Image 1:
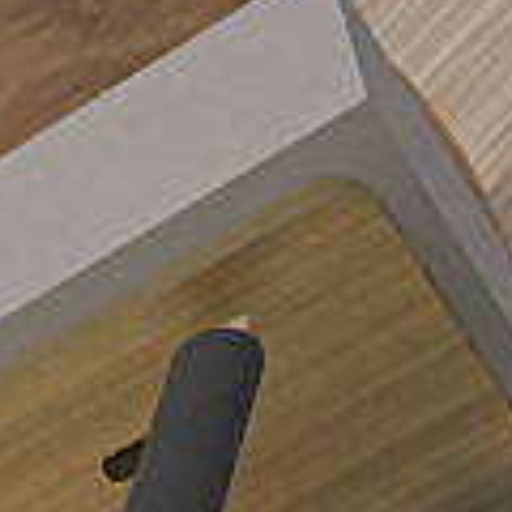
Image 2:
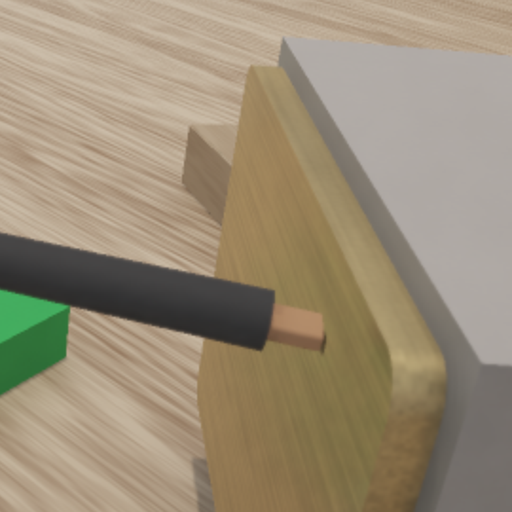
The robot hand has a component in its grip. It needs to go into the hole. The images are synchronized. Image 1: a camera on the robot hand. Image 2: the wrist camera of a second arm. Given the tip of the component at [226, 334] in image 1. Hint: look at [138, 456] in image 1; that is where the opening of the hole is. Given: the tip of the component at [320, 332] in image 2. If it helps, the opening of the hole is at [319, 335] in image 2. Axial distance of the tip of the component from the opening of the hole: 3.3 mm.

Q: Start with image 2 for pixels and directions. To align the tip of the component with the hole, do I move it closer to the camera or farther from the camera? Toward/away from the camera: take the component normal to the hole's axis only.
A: farther
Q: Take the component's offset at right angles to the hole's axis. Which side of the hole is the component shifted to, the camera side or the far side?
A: The camera side, 13.2 mm.
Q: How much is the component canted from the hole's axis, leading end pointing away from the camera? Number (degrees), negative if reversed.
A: -5
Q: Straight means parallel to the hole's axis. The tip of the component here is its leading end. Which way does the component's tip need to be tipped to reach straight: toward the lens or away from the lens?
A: Away from the lens, by 5°.
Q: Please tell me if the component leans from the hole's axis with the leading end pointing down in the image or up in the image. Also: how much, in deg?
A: down, 8°
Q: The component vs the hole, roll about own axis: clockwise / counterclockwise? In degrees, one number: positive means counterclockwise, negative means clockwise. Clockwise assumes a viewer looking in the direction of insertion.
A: -3
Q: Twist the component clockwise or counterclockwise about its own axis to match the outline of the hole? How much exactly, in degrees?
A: counterclockwise, 3°
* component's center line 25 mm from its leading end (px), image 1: [175, 501]
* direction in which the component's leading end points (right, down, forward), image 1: [0.17, -0.44, 0.88]
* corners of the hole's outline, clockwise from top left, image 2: [316, 313], [327, 338], [322, 359], [312, 332]
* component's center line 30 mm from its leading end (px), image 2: [12, 263]
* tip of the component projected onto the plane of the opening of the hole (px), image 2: [354, 335]
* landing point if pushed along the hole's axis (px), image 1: [224, 315]
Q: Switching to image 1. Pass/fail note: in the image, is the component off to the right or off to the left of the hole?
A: Off to the right
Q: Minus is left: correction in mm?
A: -7.0 mm
